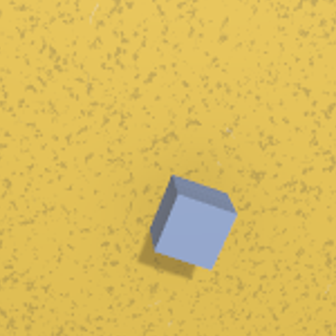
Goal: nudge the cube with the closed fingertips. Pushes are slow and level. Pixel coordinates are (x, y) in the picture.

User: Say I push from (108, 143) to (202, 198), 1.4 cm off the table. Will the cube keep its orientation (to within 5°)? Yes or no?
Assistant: No
